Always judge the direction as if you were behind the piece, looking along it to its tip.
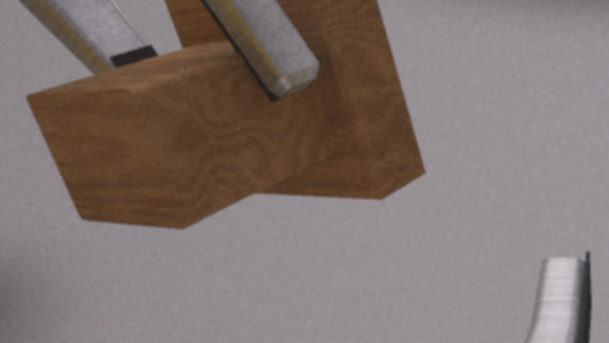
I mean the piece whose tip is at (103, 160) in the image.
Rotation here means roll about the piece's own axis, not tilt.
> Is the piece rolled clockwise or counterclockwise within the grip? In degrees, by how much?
counterclockwise, 26.7°
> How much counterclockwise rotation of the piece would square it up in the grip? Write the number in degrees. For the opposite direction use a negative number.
-26.7
